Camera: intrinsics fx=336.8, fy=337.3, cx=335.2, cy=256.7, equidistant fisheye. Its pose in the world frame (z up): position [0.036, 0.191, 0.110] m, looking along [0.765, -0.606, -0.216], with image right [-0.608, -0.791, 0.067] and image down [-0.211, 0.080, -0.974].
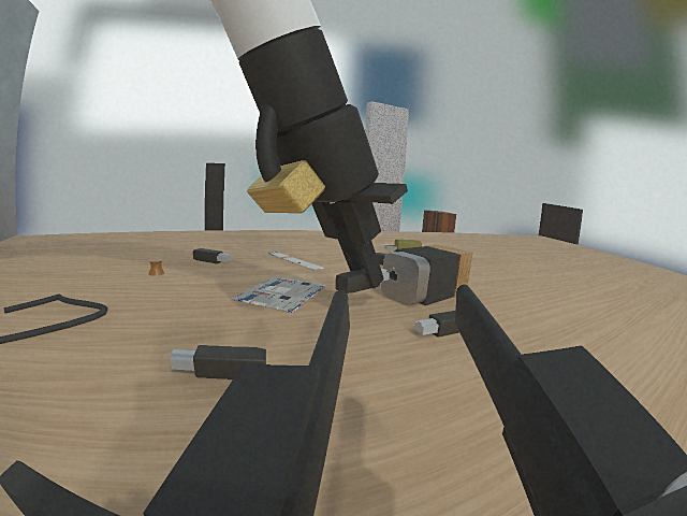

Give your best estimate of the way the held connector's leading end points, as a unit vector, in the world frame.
[0.08, -1.00, 0.00]

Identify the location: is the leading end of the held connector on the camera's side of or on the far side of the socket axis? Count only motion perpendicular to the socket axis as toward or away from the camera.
camera's side

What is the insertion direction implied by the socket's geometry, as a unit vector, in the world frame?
[0.00, -1.00, 0.00]

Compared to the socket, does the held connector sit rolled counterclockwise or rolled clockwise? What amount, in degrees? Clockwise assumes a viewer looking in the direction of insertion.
Unclear from this view: probably between 5° clockwise and 25° counterclockwise. A closer look or another angle would help.

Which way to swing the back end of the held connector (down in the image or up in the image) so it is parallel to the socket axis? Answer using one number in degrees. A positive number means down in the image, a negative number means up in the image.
-2

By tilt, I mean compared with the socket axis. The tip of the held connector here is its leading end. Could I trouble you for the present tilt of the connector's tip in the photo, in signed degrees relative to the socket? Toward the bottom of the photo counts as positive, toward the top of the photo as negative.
-2°

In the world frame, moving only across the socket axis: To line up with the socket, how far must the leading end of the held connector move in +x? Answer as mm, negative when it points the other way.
2.8

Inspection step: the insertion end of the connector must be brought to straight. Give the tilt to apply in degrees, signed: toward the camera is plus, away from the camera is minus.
4°

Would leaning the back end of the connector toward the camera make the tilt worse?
Yes

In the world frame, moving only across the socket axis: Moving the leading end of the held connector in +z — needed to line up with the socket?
no

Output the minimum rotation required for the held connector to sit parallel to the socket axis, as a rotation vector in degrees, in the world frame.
[0, 0, -5]

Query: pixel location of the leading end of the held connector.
[384, 274]

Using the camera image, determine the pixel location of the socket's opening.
[392, 276]

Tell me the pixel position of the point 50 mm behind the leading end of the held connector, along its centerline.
[346, 282]

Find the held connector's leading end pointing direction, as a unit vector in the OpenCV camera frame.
[0.74, -0.10, 0.67]

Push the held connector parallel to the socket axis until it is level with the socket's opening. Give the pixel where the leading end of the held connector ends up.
[395, 273]

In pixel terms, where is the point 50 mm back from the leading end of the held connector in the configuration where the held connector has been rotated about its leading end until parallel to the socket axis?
[343, 281]
